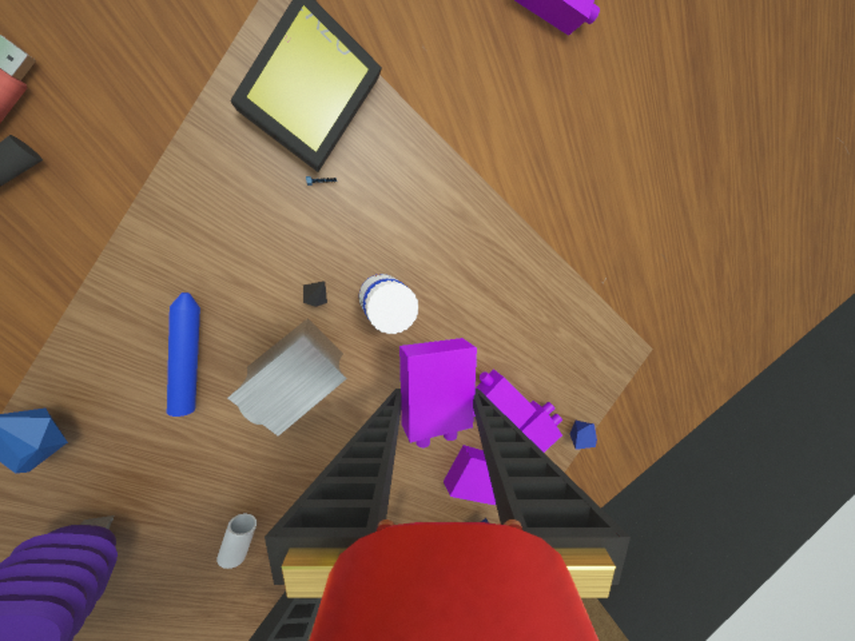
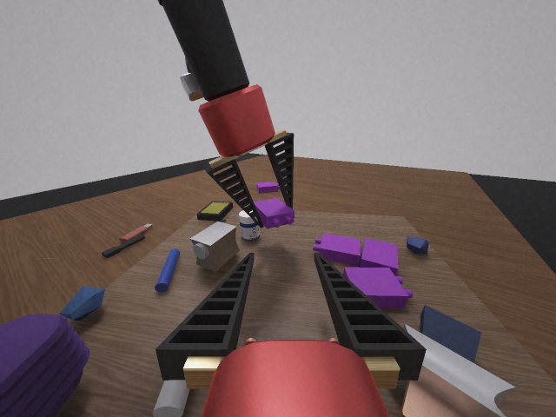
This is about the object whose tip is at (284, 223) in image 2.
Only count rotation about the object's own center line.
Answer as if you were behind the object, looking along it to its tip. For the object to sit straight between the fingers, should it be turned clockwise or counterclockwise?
Clockwise
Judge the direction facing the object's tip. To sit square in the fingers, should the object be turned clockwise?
No
